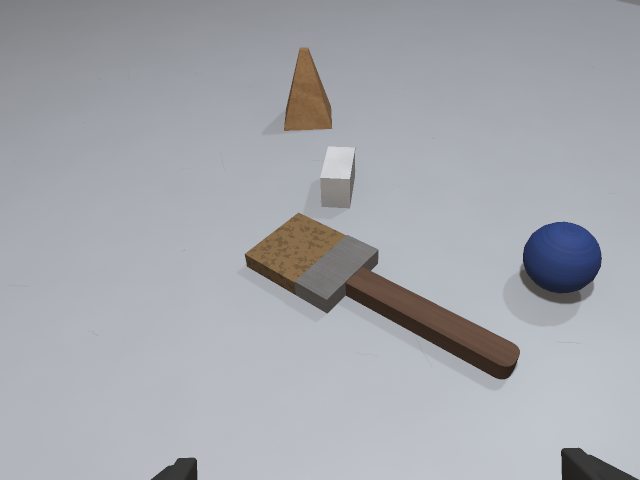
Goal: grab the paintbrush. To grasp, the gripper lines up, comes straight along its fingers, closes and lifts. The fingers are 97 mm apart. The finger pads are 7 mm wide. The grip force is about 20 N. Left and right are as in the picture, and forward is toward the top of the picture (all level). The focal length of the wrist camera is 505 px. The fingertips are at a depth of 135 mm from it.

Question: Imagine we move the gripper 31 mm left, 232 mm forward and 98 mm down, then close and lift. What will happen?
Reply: It slips out of the fingers as they lift.

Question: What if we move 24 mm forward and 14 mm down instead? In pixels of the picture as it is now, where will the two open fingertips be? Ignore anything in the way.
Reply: [219, 419] and [522, 411]

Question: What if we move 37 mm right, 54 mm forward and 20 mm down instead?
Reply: [333, 352] and [596, 344]
